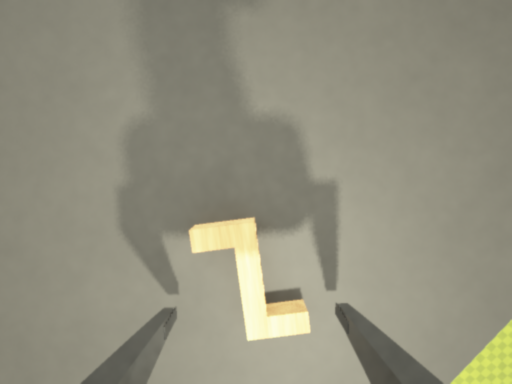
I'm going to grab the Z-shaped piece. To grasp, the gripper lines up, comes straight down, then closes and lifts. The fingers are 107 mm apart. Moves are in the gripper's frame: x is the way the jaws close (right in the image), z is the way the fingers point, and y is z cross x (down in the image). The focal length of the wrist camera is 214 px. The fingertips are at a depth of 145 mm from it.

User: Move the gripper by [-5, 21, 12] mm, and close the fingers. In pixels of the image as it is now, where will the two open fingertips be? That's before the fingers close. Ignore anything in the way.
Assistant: [178, 329] and [322, 325]

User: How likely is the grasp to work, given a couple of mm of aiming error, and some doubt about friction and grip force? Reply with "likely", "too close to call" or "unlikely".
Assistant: too close to call
